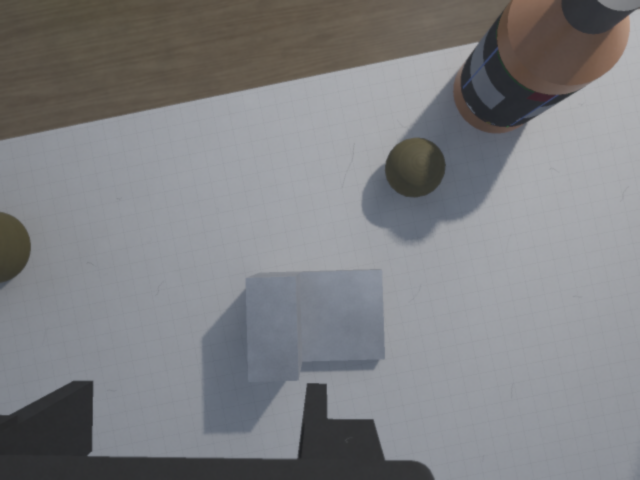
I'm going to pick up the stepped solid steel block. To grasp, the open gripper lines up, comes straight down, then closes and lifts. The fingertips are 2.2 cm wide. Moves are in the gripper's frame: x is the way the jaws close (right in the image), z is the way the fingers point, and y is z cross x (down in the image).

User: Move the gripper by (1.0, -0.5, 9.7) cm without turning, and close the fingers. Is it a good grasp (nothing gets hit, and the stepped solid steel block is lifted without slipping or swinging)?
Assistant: No

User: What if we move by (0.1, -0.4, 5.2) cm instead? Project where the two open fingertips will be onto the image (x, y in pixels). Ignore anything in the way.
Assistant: (162, 357) and (313, 358)

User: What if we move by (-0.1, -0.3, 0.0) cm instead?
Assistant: (92, 404) and (304, 406)

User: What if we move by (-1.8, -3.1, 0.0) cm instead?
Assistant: (40, 318) and (250, 320)

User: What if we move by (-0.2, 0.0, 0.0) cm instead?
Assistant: (87, 414) and (299, 416)
